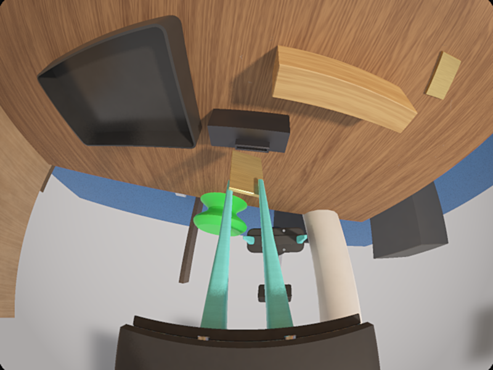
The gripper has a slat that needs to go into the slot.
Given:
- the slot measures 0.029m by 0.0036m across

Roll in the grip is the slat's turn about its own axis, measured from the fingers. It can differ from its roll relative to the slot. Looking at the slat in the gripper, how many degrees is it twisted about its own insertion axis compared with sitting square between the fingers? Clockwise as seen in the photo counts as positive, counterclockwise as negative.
20°
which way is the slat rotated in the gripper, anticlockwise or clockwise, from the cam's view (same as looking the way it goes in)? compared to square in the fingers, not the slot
clockwise
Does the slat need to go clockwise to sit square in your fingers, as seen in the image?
No
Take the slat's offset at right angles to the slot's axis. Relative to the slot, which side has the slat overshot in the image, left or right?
Left
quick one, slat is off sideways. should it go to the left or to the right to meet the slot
to the right
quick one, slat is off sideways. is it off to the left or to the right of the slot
to the left
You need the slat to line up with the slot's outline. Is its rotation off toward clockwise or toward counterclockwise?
It's off toward clockwise.
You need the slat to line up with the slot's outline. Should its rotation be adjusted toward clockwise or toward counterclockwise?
It should be adjusted toward counterclockwise.
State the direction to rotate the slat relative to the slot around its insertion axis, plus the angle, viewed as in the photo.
counterclockwise, 18°
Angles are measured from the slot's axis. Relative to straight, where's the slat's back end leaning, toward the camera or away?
It's leaning toward the camera.
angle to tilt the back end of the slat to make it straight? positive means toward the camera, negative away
-19°
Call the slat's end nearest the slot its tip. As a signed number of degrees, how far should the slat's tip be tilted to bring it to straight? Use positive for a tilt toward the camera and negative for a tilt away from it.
+19°
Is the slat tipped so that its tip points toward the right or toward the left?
Its tip points toward the left.
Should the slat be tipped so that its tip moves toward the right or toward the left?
Its tip should move toward the right.
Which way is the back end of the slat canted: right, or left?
It's canted right.
